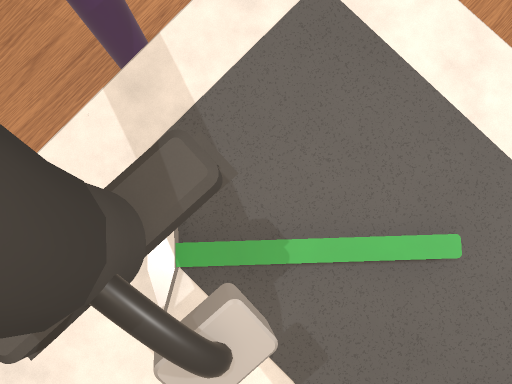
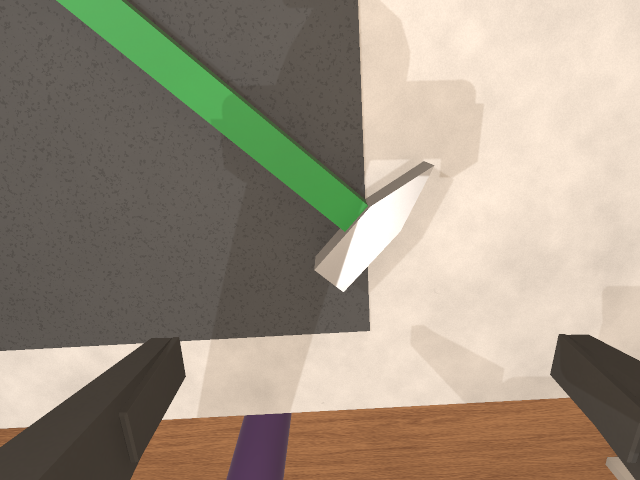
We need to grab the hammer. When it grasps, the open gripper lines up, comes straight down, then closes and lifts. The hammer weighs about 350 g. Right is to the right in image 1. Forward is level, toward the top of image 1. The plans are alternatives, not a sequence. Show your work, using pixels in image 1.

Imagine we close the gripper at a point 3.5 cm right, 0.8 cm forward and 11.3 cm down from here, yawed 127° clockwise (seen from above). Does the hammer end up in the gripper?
Open fingertips: [209, 172] and [219, 295]
Their height above the table: 2.3 cm
Way in: clear.
Between the pads: nothing. They close 0.5 cm short of it.
Answer: No

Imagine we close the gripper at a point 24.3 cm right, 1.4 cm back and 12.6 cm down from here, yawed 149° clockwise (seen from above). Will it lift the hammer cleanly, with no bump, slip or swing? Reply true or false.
Open fingertips: [437, 318] and [466, 201]
Their height above the table: 1.0 cm
Way in: clear.
The fingers overlap it by 0.7 cm from their tips.
Width at the pads: 2.2 cm
Once gripped, the pads press on it about 10° from head-on.
Weight: about 350 g
Center of mass: [187, 251], 23.5 cm horizontally from the middle of where it's gripped
That's more twist than the pads can resist.
Answer: false

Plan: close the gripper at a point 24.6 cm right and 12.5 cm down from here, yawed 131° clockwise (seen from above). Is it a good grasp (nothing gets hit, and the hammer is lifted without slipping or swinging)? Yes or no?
Open fingertips: [451, 182] and [458, 303]
Their height above the table: 1.1 cm
Way in: clear.
The fingers overlap it by 0.6 cm from their tips.
Width at the pads: 2.0 cm
Once gripped, the pads press on it head-on.
Weight: about 350 g
Center of mass: [187, 251], 23.5 cm horizontally from the middle of where it's gripped
That's more twist than the pads can resist.
Answer: No
